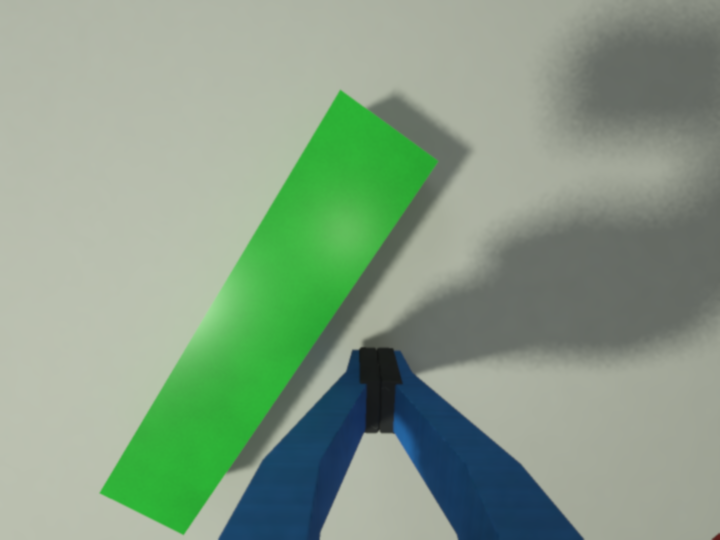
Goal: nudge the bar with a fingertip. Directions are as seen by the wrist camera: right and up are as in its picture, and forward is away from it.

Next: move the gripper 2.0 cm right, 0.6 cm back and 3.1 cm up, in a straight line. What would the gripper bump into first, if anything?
Nothing
